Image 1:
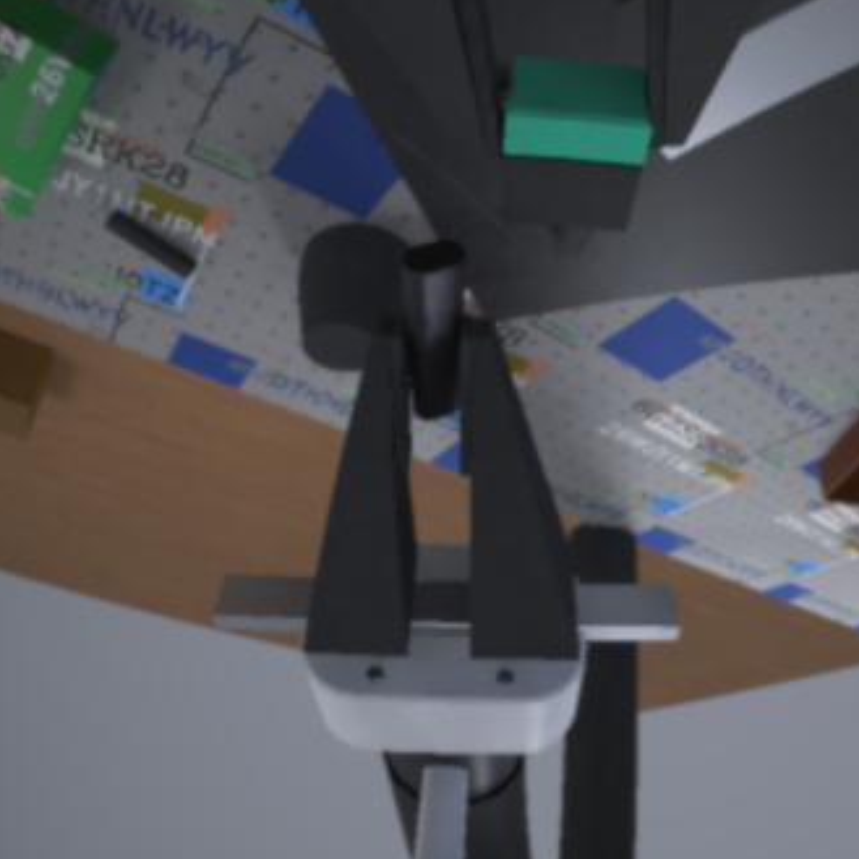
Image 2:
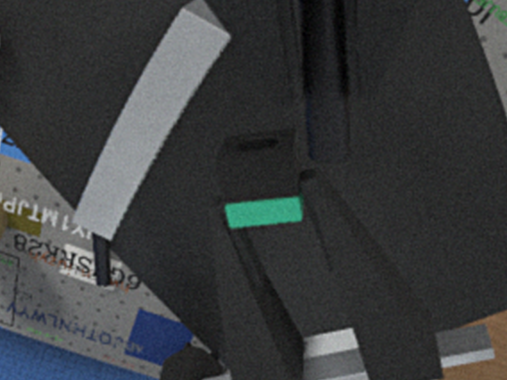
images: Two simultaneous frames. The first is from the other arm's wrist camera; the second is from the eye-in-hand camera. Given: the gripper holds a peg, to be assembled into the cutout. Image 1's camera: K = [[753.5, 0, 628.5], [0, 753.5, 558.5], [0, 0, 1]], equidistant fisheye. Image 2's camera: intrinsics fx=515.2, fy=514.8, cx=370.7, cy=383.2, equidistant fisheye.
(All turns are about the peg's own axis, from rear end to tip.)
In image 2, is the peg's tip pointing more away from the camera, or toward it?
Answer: Away
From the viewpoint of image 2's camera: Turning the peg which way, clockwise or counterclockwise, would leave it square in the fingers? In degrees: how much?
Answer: Counterclockwise, 22°
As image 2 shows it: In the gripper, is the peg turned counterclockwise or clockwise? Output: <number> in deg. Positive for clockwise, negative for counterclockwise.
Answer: 22
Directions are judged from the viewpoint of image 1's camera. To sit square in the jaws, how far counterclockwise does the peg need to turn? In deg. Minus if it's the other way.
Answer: -22
